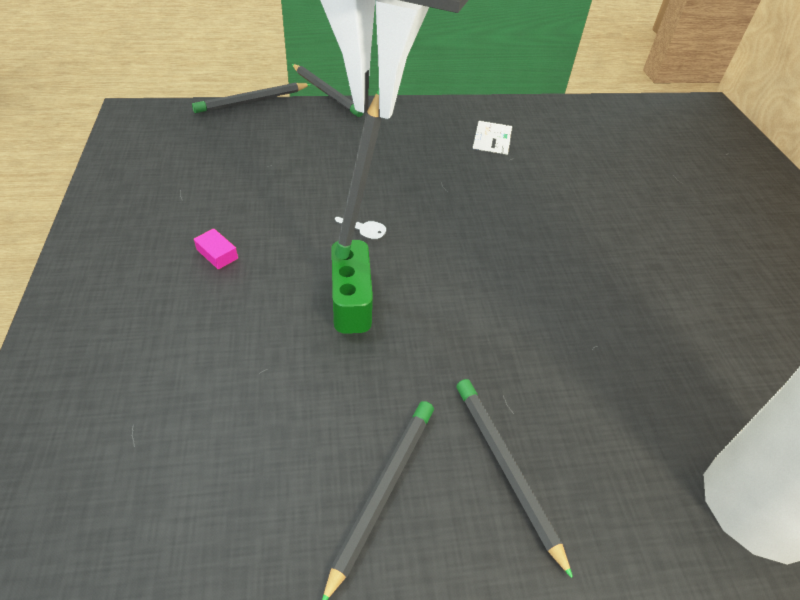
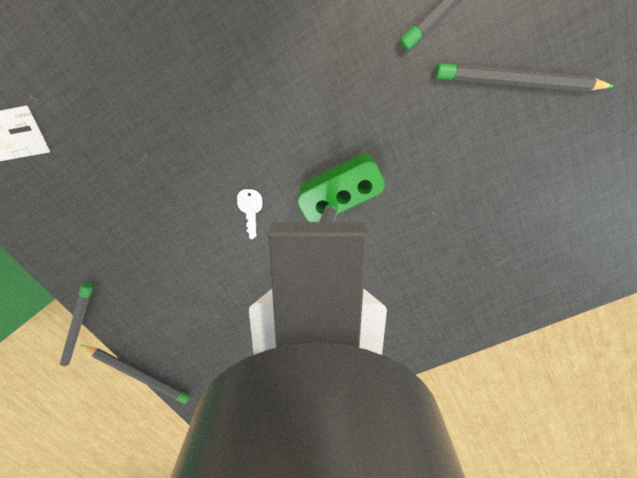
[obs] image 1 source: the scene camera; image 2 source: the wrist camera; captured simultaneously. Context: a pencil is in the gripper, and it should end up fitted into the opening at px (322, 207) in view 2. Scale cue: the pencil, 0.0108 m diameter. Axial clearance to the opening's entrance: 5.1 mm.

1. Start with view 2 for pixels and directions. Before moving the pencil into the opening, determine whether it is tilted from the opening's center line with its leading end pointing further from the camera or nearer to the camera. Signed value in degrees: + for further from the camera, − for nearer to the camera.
9
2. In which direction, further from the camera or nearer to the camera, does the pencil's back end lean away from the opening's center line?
nearer
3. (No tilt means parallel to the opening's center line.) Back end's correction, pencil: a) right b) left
a
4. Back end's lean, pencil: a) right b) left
b
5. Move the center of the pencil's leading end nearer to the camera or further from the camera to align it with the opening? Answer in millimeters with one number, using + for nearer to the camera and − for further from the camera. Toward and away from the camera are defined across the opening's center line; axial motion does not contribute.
0.8
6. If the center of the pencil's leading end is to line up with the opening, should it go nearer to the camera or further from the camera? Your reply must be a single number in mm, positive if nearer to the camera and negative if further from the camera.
0.8
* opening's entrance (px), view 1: x=346, y=254
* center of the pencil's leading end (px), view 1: x=341, y=255
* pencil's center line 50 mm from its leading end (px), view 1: x=353, y=204
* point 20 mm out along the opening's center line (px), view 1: x=345, y=235
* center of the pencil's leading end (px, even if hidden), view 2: x=331, y=209
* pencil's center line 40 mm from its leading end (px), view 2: x=327, y=220
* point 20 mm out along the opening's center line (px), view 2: x=322, y=215
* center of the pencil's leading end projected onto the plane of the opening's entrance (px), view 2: x=331, y=207
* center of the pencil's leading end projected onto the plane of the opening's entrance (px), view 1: x=341, y=260
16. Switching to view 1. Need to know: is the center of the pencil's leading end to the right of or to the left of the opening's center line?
left
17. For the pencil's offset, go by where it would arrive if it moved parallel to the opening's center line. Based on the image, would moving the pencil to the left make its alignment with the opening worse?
Yes
